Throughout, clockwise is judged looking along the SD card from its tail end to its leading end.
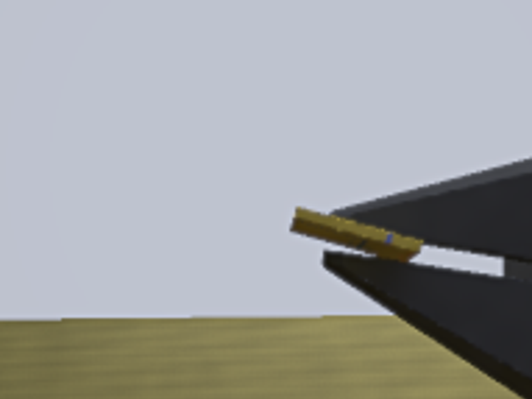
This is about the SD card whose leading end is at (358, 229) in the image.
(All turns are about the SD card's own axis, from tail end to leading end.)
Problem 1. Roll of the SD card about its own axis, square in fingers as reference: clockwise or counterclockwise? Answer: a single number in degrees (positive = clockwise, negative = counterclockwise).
-8
